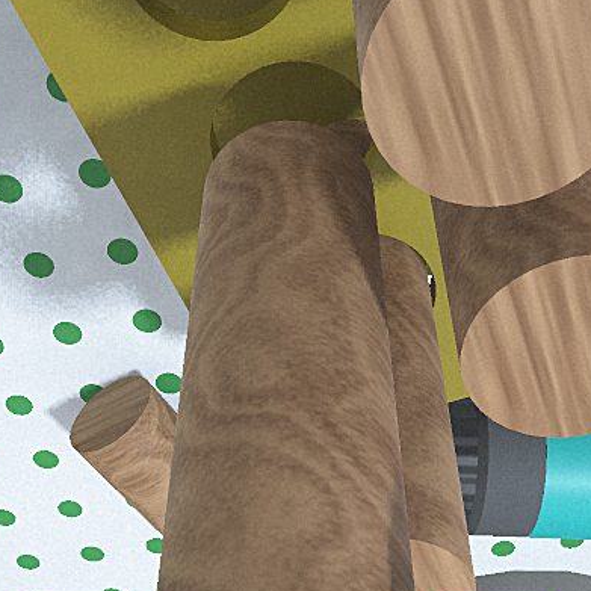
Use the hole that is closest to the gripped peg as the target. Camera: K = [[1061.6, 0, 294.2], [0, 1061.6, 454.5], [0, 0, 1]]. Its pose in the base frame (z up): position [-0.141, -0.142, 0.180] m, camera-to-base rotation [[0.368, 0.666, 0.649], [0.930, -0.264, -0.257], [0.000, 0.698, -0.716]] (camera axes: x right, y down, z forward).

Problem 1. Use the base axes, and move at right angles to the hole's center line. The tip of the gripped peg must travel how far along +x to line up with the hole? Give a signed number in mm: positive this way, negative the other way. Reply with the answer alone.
+1.7
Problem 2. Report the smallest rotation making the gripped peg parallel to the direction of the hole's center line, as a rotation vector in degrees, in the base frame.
[0, 0, 0]
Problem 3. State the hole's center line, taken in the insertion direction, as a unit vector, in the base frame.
[0.00, 0.00, -1.00]
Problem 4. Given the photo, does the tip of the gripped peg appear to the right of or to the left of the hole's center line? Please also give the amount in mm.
0.7 mm left
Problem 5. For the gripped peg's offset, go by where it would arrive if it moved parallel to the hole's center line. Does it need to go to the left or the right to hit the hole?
right
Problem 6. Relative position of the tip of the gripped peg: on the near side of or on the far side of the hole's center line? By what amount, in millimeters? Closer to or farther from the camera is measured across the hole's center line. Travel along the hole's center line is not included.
1.6 mm to the near side
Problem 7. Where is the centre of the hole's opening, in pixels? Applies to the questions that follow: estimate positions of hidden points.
[294, 143]
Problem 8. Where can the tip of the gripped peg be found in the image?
[289, 200]
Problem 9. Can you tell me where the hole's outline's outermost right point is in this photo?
[378, 143]
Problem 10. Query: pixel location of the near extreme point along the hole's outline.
[295, 61]
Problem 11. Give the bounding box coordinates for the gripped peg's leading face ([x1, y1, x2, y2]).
[204, 120, 373, 271]
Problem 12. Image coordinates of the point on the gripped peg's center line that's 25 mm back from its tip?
[288, 320]
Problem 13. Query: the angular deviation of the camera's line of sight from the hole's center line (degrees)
28
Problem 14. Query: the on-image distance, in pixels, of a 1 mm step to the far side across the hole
6.6
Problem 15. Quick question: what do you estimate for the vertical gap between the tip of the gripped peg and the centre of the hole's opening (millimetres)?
17.7
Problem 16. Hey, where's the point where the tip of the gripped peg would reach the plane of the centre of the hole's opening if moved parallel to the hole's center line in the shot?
[289, 132]
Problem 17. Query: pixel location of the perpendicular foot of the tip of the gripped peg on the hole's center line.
[294, 211]
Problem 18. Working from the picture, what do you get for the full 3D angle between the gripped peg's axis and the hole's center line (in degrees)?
0
